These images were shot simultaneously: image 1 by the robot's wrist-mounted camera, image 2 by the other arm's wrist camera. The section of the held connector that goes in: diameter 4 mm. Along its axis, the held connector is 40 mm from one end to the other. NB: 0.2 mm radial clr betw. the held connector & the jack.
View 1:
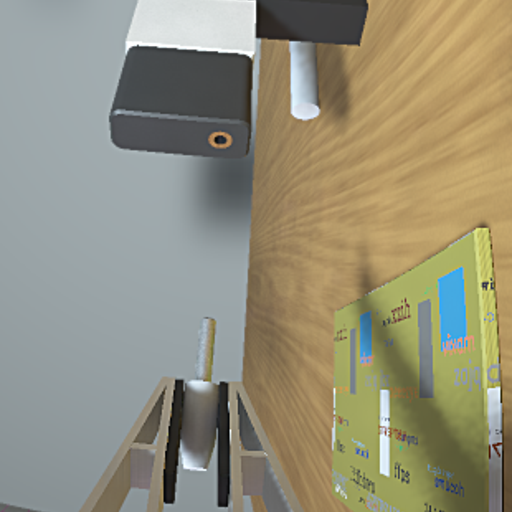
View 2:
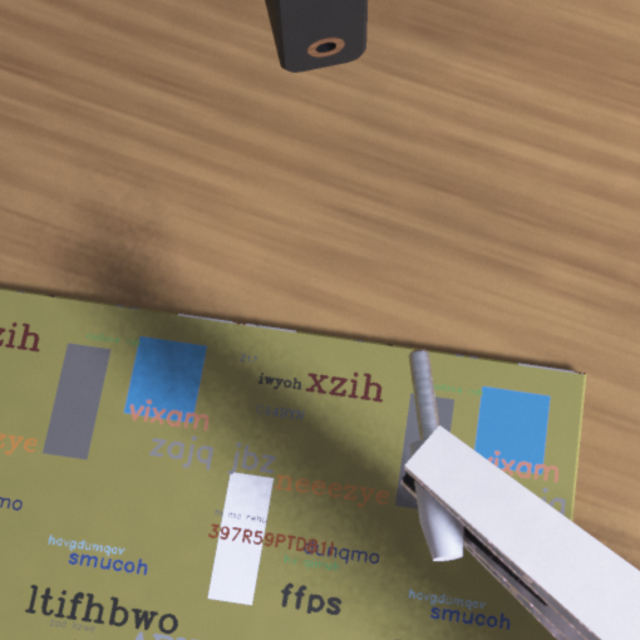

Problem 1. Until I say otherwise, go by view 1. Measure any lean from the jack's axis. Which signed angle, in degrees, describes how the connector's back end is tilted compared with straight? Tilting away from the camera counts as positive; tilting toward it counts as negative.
+6°

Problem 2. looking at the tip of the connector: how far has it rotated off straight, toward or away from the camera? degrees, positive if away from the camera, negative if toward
-6°

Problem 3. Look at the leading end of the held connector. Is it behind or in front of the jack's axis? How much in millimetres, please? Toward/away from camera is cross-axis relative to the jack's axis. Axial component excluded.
3.0 mm in front

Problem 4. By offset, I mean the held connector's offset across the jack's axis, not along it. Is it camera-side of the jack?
Yes.

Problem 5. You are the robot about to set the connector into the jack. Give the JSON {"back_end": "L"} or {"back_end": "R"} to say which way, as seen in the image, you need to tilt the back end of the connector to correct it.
{"back_end": "R"}
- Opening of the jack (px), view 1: x=220, y=139
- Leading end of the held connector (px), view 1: x=208, y=319
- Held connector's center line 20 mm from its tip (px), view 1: x=201, y=392
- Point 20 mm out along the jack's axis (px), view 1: x=217, y=186
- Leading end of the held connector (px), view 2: x=418, y=351
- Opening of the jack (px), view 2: x=326, y=47
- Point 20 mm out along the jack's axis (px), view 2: x=347, y=132
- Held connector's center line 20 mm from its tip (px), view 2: x=432, y=453
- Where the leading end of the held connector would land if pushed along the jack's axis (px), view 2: x=340, y=44
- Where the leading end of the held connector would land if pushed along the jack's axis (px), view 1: x=220, y=133

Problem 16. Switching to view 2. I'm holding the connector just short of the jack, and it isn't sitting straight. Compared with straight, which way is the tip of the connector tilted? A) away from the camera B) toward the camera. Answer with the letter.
A

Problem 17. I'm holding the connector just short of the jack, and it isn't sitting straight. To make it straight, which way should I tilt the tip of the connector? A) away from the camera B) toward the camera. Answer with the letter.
B
